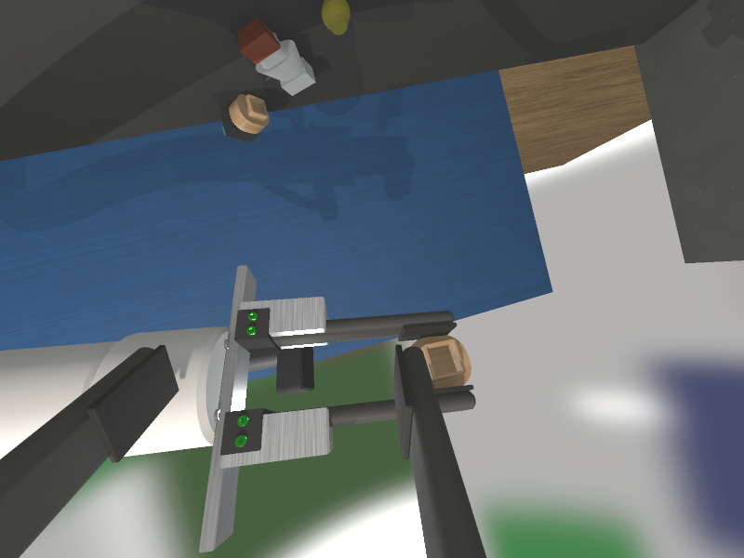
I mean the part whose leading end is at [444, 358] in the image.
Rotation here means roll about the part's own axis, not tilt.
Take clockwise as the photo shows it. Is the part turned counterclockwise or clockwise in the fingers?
Counterclockwise
